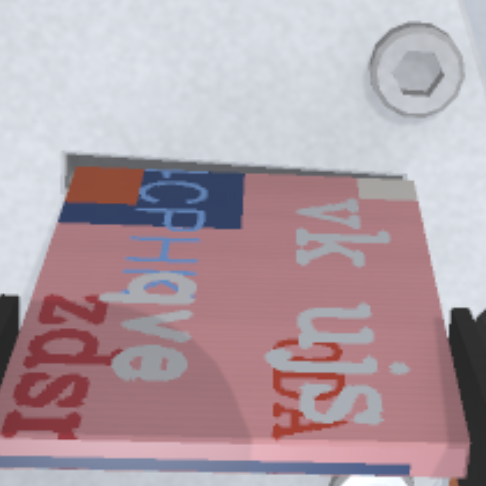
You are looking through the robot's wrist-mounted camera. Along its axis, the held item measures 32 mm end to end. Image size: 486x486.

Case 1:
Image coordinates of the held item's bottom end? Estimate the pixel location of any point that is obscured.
(246, 185)
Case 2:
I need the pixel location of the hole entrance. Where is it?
(235, 183)
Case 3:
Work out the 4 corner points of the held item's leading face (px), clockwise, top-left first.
(76, 165), (413, 178), (411, 205), (76, 191)
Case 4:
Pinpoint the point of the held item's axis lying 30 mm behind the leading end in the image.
(232, 434)
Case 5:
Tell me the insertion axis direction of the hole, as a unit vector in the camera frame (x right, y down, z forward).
[-0.08, -0.25, 0.97]
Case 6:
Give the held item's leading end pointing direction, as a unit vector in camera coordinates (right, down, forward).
[-0.07, -0.37, 0.93]
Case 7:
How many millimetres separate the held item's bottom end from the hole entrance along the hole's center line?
1.9 mm
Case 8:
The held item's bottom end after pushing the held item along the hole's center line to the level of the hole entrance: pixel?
(246, 177)
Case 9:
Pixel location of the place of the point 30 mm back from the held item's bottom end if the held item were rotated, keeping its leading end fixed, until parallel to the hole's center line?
(239, 368)
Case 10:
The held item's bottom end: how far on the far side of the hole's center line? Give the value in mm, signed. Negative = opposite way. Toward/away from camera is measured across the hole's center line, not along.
-0.5
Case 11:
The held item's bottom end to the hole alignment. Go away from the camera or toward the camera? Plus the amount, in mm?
Away, 0.5 mm
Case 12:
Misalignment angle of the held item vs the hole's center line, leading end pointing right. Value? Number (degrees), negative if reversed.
0.3
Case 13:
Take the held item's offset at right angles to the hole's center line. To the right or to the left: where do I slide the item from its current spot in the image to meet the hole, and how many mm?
To the left, 0.8 mm
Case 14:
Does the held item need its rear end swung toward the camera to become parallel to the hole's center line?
Yes
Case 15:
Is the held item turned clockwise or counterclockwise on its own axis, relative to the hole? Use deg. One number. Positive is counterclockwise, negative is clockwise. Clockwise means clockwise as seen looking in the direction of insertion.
1.7
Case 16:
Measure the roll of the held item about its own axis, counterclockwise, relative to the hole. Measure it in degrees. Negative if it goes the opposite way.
1.7
